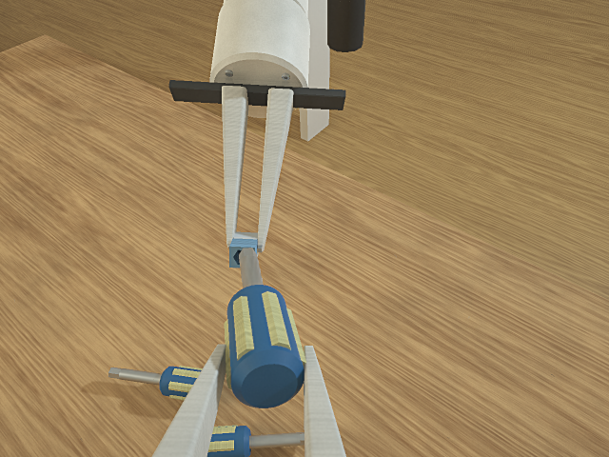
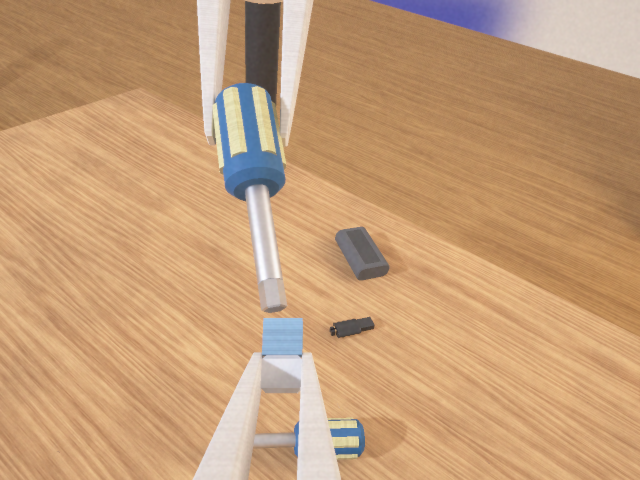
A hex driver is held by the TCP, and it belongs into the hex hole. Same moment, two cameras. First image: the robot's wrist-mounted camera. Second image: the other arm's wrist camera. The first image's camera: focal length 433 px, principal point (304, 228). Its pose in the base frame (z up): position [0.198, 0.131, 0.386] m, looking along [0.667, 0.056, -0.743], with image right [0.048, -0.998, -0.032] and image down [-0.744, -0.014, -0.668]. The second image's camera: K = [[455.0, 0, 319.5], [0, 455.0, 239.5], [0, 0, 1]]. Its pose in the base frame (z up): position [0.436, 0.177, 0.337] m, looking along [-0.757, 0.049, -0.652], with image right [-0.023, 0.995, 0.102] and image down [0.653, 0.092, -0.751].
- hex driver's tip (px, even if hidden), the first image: (247, 254)
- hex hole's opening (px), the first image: (242, 257)
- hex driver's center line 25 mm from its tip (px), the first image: (251, 278)
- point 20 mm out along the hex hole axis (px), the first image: (237, 273)
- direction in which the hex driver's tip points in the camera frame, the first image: [-0.19, -0.39, 0.90]
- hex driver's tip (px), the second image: (274, 309)
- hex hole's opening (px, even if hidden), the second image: (283, 321)
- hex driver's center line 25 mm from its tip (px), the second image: (264, 244)
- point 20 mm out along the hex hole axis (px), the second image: (285, 266)
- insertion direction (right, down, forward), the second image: [0.00, 0.94, -0.34]
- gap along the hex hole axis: 3.3 mm
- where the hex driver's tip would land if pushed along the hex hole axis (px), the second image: (274, 319)
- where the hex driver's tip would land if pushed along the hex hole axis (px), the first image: (248, 251)
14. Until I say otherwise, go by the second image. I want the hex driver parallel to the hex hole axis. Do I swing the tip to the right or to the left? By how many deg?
10° left
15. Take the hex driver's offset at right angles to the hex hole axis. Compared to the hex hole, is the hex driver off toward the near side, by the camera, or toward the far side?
Toward the near side, 3.1 mm.
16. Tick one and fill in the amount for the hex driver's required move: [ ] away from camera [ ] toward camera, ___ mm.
Away from camera, 3.1 mm
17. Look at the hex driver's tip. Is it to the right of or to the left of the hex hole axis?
left
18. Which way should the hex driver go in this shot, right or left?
It should go right.
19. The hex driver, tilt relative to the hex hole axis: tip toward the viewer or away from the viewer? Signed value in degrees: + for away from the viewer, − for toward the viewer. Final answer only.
-5
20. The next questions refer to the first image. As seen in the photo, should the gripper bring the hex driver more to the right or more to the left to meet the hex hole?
It should bring it more to the left.
